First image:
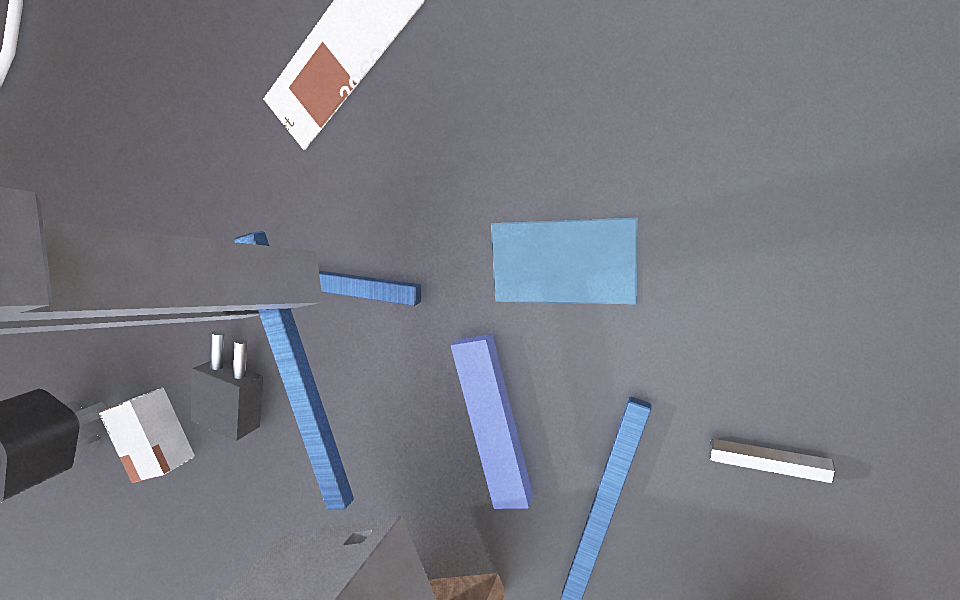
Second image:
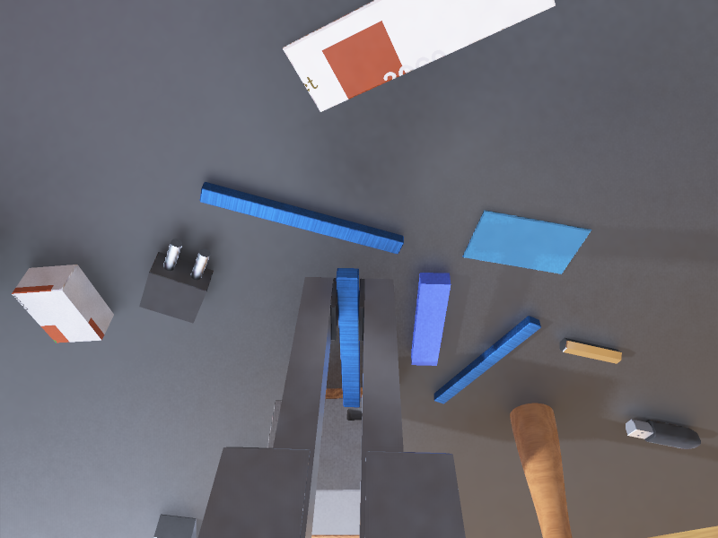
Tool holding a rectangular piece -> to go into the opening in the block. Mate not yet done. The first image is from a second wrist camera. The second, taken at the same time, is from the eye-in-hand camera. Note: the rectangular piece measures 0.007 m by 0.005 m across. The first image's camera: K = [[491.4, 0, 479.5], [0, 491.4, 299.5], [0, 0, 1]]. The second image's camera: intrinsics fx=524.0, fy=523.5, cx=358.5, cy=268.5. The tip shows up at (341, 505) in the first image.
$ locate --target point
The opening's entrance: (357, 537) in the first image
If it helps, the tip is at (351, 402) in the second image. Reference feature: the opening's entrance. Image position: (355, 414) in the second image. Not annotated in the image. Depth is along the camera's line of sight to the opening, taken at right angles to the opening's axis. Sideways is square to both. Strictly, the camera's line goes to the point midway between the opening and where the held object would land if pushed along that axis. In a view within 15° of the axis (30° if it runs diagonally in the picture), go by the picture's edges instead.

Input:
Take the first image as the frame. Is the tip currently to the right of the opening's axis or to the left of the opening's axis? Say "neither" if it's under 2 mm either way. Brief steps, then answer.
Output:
Tip at (341, 505), opening at (357, 537)
Gap along the axis ≈ 11.6 mm
Pushed straight in, it lands at (355, 539)
Its miss has a component of 2.6 px left
Scale that way ≈ 3.63 px/mm
Offset = 2.6 / 3.63 = 0.7 mm
Answer: neither
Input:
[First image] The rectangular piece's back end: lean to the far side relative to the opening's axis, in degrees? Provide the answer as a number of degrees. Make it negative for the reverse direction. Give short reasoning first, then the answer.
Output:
If it were straight, the rectangular piece would be seen about 70° from end-on
It's seen about 64° from end-on
Its back end leans 70 - 64 = 6° to the near side, so its tip points to the far side
Answer: -6
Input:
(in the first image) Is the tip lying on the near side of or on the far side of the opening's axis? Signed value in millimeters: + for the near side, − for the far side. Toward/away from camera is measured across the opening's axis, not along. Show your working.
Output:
The first image: tip at (341, 505), opening at (357, 537)
The second image: tip at (351, 402), opening at (355, 414)
Let g be the gap along the axis, d the offset away from the first image's camera, and s the offset to the right in the first image
s ≈ -0.7 mm
In the first image it looks 10.5 mm out along the axis: 0.92 g + 0.4 d = 10.5
In the second image it looks 5.2 mm out along the axis: 0.51 g + 0.75 d + 0.43 s = 5.2
Solving: g = 11.7 mm, d = -0.6 mm
Answer: 0.6
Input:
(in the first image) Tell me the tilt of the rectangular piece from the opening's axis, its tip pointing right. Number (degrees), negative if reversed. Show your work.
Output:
Tip at (341, 505)
50 mm back along its center line: (287, 347)
If it were straight, that would be at (274, 350)
The difference has a component of 12.4 px right
At about 3.8 px/mm, that's 12.4 / 3.8 = 3.3 mm
Its back end leans asin(3.3 / 50) = 4° that way, so its tip points left
Answer: -4
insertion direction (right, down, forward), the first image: [0.36, 0.93, 0.09]
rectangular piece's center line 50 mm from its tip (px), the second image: (349, 334)
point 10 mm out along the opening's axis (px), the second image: (352, 402)
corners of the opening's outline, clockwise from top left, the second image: (347, 408), (364, 407), (364, 420), (346, 420)
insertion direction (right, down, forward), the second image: [0.13, 0.70, 0.70]
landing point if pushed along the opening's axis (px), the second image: (355, 416)
